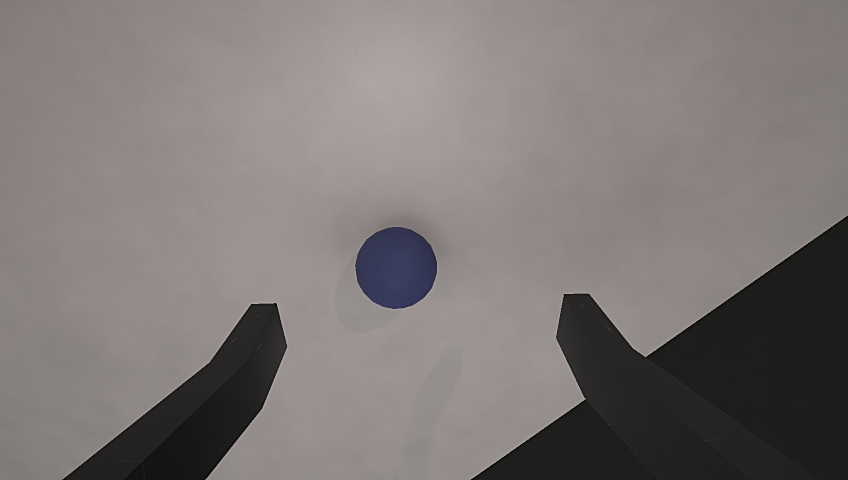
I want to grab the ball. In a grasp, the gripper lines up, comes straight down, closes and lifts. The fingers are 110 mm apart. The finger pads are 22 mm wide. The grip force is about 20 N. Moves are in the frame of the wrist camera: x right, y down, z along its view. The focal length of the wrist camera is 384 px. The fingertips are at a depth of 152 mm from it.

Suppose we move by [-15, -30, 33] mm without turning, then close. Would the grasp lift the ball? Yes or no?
Yes

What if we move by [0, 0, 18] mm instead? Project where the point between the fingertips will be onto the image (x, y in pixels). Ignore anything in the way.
[421, 312]

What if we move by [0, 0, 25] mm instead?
[421, 309]

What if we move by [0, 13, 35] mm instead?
[422, 332]

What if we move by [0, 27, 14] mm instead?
[421, 376]

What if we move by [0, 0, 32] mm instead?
[422, 307]

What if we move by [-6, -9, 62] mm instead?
[412, 281]

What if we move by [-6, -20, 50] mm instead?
[411, 263]

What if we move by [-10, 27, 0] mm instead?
[396, 388]
